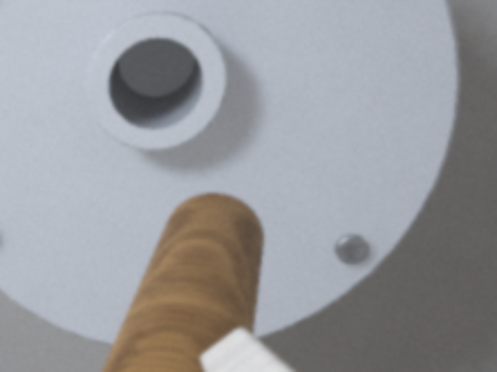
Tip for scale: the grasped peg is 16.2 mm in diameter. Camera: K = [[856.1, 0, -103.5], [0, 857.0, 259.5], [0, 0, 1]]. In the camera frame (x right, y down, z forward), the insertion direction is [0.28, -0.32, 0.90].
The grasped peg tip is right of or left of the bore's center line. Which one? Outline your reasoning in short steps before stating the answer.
Tip at (213, 234), bore at (155, 84)
Gap along the axis ≈ 41.3 mm
Pushed straight in, it lands at (203, 178)
Its miss has a component of 58.7 px right
Scale that way ≈ 4.87 px/mm
Offset = 58.7 / 4.87 = 12.1 mm
Final answer: right

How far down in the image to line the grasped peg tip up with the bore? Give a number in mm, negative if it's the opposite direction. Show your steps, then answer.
Tip at (213, 234), bore at (155, 84)
Gap along the axis ≈ 41.3 mm
Pushed straight in, it lands at (203, 178)
Its miss has a component of 91.5 px down in the image
Scale that way ≈ 4.64 px/mm
Offset = 91.5 / 4.64 = 19.7 mm
Final answer: -19.7

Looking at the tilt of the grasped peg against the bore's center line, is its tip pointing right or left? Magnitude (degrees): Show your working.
Tip at (213, 234)
30 mm back along its center line: (195, 301)
If it were straight, that would be at (225, 297)
The difference has a component of 28.8 px left
At about 7.43 px/mm, that's 28.8 / 7.43 = 3.9 mm
Its tail end leans asin(3.9 / 30) = 7° that way, so its tip points right
Final answer: right, 7°

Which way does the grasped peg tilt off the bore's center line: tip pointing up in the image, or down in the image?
up
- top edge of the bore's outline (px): (159, 37)
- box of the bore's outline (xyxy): [108, 37, 203, 129]
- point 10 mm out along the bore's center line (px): (154, 91)
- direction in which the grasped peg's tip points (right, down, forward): [0.40, -0.34, 0.85]
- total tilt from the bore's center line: 8°
